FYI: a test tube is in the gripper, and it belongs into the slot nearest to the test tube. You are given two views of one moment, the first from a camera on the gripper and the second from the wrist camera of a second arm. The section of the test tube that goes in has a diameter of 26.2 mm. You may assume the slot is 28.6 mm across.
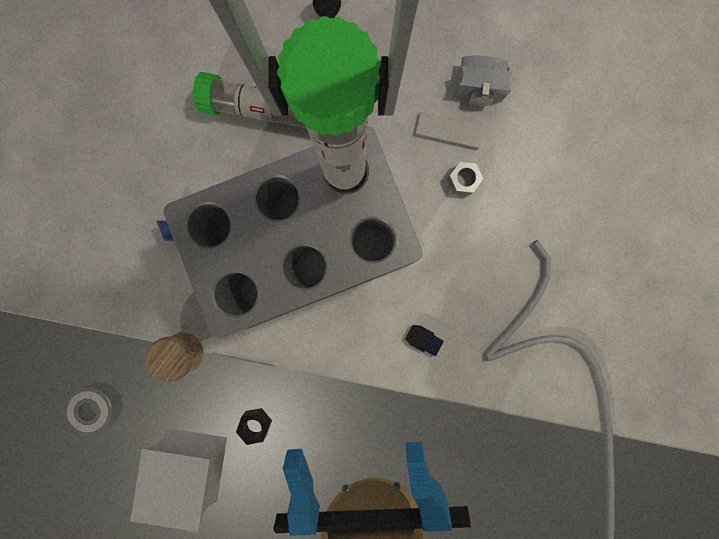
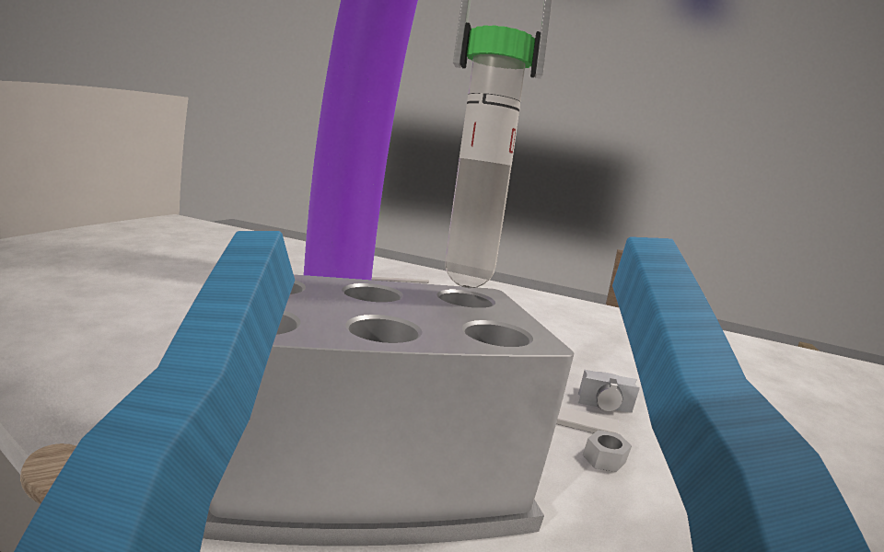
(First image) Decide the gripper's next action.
Move the test tube 3.0 mm toward the top of the picture. Then slide it straight in.
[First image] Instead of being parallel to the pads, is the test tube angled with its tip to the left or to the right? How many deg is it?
0°
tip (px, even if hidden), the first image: (344, 172)
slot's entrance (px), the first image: (345, 171)
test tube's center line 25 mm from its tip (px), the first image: (343, 162)
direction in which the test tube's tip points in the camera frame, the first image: [0.00, 0.00, 1.00]
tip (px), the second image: (466, 286)
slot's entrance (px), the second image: (466, 298)
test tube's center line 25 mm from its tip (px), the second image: (474, 239)
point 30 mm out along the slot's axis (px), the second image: (474, 242)
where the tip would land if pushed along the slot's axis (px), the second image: (464, 299)
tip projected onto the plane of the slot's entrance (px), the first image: (345, 175)
